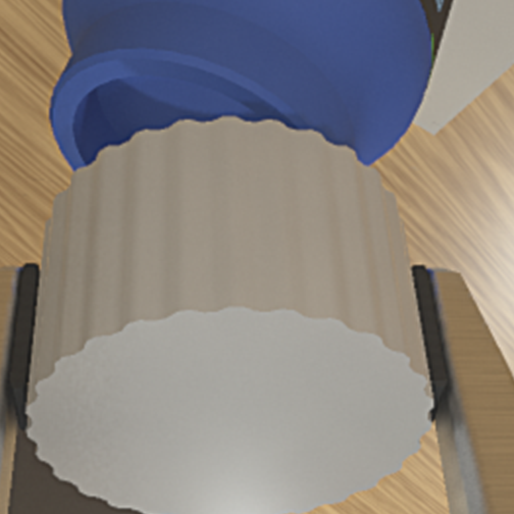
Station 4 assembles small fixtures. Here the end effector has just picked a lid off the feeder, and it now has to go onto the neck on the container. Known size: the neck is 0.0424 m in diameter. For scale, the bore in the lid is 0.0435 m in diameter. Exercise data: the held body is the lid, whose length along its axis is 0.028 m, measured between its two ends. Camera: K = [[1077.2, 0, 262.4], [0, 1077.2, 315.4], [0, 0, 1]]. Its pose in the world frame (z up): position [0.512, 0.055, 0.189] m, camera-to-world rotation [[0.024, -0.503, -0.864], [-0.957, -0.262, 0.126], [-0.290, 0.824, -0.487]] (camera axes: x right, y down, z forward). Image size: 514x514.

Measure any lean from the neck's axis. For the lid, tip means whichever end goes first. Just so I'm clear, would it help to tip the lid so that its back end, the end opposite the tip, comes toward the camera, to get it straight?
No
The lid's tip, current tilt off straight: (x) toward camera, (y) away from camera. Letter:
y
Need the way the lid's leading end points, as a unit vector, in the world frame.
[-0.12, 0.33, -0.94]
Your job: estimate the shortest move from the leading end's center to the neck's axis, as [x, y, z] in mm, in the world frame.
[0.2, 8.9, 0.0]
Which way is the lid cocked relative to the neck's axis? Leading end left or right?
left
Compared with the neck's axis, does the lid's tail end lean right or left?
right
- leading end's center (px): (225, 250)
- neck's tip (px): (190, 167)
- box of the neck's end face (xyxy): [53, 58, 330, 255]
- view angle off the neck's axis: 55°
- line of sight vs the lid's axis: 49°
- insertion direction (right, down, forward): [0.29, -0.82, 0.49]
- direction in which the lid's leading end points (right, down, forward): [-0.05, -0.79, 0.60]
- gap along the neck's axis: 11.6 mm
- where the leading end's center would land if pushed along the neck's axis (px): (251, 183)
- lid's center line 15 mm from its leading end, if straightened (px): (189, 345)
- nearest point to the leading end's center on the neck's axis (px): (162, 233)
